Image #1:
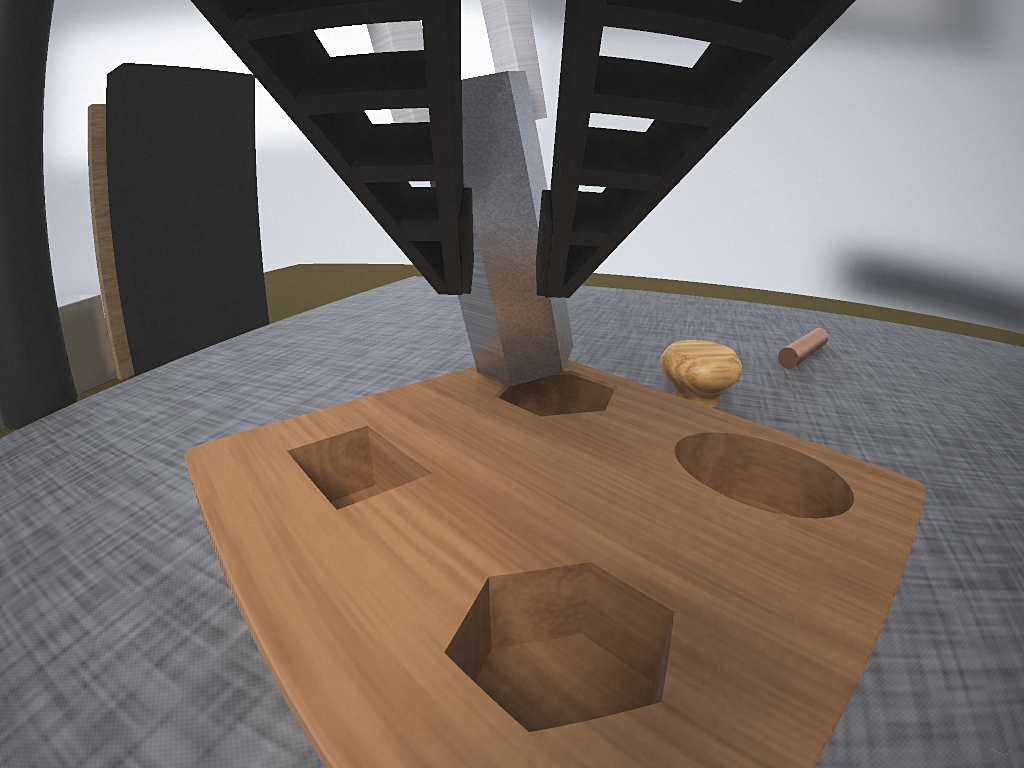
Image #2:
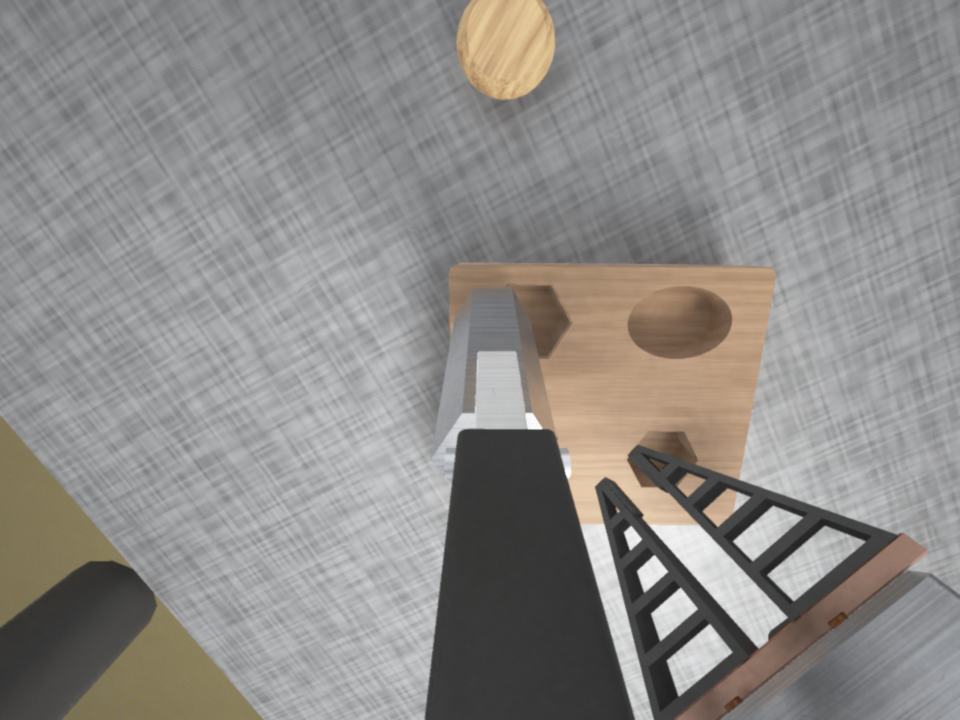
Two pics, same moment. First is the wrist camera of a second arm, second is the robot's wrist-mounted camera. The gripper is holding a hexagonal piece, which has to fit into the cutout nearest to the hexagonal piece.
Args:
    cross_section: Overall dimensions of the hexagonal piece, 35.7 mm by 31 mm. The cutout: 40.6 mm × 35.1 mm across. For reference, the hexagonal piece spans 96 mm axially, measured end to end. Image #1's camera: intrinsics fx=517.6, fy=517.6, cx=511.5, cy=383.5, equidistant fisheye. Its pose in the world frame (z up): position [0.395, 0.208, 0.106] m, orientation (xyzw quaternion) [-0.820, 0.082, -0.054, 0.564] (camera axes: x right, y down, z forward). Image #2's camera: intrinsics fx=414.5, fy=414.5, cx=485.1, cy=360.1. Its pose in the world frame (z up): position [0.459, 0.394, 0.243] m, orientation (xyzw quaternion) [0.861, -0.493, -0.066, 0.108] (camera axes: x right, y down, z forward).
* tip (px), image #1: [525, 359]
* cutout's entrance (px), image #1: [557, 390]
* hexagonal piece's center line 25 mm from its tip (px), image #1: [512, 294]
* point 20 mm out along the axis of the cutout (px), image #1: [559, 332]
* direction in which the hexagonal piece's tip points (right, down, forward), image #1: [0.19, 0.84, 0.51]
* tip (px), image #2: [492, 318]
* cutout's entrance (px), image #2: [529, 321]
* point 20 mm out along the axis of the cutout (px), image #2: [533, 329]
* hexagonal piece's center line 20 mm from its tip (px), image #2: [492, 337]
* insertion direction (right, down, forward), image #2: [0.01, -0.25, 0.97]
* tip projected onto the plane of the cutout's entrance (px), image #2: [491, 317]
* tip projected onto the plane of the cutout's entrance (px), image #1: [525, 375]

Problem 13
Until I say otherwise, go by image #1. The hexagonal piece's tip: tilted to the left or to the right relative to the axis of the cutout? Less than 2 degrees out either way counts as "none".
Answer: right

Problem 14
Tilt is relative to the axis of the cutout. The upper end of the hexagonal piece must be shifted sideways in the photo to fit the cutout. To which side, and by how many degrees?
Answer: Right, 10°

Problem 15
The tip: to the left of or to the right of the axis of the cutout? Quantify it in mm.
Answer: 11.1 mm left

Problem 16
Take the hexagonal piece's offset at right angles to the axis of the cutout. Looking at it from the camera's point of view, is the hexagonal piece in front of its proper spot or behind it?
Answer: behind

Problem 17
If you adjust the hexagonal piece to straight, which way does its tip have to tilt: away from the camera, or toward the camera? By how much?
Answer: Toward the camera, 11 degrees

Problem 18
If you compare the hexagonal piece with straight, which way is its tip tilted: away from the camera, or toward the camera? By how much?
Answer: Away from the camera, 11 degrees

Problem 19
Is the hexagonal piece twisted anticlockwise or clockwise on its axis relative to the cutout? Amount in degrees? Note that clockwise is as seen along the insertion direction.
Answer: 0 degrees
